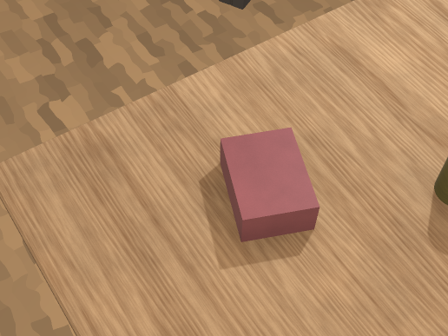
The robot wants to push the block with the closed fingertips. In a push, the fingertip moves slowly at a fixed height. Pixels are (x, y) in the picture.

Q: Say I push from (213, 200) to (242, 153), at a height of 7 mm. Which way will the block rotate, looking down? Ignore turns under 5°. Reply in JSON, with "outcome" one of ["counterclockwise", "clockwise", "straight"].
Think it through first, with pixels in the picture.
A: In the picture, it goes mostly up.
The center of mass is at (266, 183). Projected to the push's height, it's at (265, 190).
The push's line passes left of the center of mass.
Pushing up, left of the center of mass, turns it clockwise.
Answer: {"outcome": "clockwise"}
